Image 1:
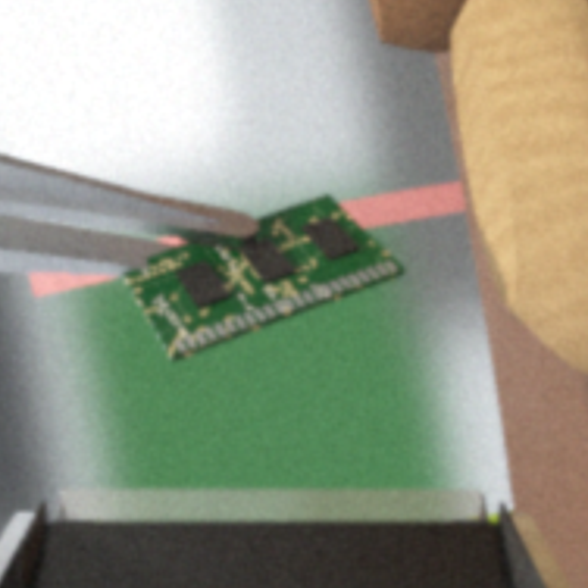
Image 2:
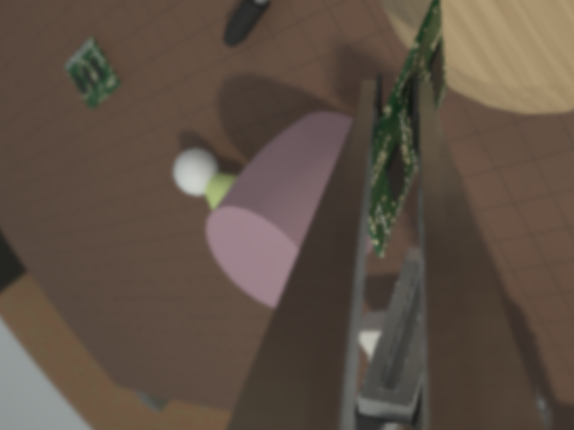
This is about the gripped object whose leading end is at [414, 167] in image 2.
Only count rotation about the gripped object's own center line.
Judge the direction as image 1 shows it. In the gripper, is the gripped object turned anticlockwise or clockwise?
anticlockwise

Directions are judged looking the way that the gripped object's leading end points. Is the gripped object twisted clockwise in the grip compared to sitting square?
yes

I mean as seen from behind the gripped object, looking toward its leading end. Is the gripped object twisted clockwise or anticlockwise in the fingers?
clockwise

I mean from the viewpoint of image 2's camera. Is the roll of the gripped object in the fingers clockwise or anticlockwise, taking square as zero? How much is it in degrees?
clockwise, 18°
